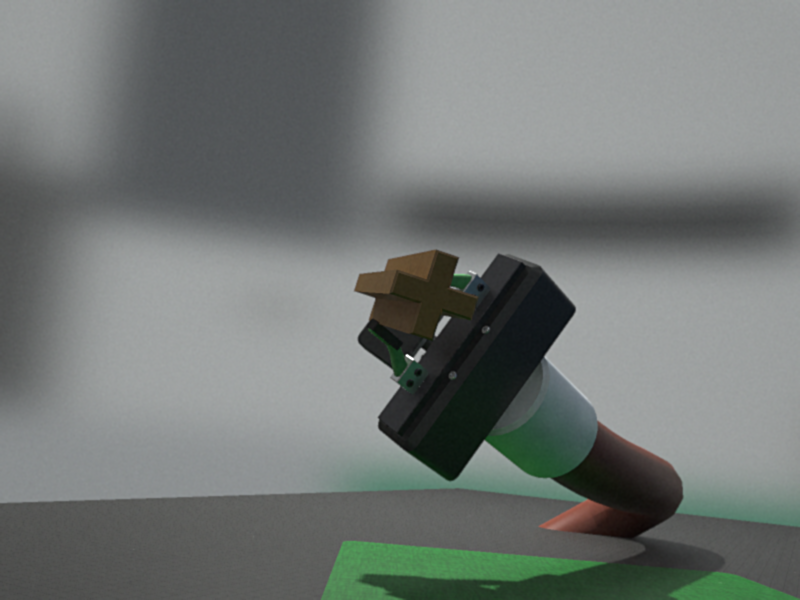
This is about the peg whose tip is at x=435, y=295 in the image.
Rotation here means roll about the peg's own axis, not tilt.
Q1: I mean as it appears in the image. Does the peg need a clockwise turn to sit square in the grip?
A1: Yes

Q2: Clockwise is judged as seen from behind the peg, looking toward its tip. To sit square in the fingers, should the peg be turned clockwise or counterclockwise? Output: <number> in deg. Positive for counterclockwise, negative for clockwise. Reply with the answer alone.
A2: 19

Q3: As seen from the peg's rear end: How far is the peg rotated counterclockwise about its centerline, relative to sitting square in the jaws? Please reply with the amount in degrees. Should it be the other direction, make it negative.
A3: -19

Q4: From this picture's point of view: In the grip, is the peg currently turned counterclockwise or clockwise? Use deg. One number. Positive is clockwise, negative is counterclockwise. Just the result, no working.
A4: -19
